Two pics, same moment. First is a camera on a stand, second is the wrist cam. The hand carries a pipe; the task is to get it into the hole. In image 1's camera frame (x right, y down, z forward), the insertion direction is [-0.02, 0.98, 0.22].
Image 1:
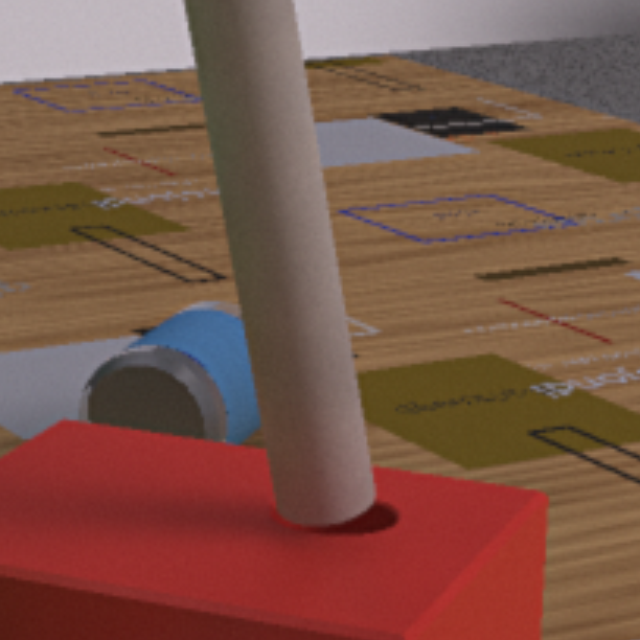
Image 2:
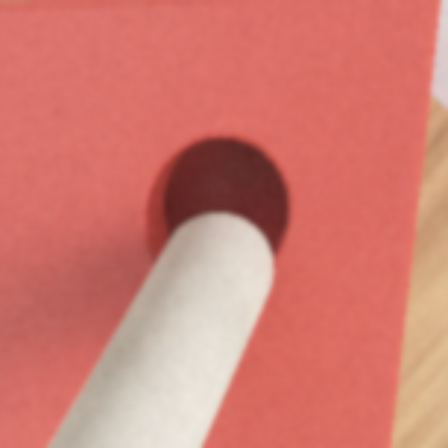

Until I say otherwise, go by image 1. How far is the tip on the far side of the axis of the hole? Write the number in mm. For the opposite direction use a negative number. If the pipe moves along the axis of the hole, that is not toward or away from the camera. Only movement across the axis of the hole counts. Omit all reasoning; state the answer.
-6.1

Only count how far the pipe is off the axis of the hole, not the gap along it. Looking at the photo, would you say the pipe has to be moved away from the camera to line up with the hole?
Yes

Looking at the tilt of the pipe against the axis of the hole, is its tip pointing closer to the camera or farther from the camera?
farther

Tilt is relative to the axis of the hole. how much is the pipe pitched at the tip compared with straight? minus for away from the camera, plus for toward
-12°

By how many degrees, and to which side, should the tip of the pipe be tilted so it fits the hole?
11° to the left

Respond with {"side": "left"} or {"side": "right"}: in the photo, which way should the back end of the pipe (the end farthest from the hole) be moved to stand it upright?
{"side": "right"}

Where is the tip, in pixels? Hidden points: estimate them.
(325, 499)

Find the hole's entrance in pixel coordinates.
(334, 513)

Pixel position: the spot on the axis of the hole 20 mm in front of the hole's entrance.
(339, 376)

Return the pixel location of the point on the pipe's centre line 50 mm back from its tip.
(268, 170)

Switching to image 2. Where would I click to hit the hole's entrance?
(215, 214)

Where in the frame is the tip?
(216, 270)

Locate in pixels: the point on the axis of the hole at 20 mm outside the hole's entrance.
(203, 228)

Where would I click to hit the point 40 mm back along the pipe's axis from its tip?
(145, 409)

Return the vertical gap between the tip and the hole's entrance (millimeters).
4.0 mm

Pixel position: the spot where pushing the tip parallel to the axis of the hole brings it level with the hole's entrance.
(218, 267)

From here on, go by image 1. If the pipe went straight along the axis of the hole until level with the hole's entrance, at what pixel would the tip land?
(324, 527)
